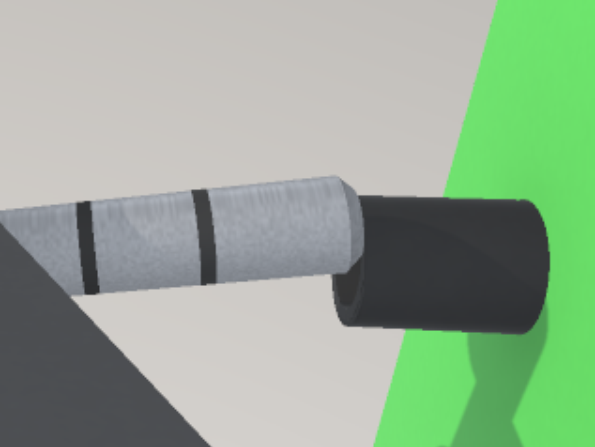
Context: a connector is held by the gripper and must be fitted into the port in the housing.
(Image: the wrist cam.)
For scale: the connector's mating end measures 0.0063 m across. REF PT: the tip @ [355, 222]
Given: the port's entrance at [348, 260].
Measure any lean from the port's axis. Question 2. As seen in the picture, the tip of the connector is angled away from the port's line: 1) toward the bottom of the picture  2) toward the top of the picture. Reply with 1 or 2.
2

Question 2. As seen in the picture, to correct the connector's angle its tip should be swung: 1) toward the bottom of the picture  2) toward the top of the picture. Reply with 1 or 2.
1

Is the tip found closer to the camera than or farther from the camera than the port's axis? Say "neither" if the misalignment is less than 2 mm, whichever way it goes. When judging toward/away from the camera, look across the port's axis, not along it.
closer

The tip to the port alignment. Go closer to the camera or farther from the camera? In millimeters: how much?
farther, 7 mm

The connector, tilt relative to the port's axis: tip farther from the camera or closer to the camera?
closer

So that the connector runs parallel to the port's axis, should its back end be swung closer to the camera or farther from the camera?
closer

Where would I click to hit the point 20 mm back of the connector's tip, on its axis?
[43, 252]

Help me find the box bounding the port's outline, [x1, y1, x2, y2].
[335, 212, 361, 308]

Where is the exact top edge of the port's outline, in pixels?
[350, 212]

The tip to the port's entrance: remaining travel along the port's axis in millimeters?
1 mm

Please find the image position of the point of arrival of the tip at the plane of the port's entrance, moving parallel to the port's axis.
[379, 223]

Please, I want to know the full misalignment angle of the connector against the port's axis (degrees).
8.6°
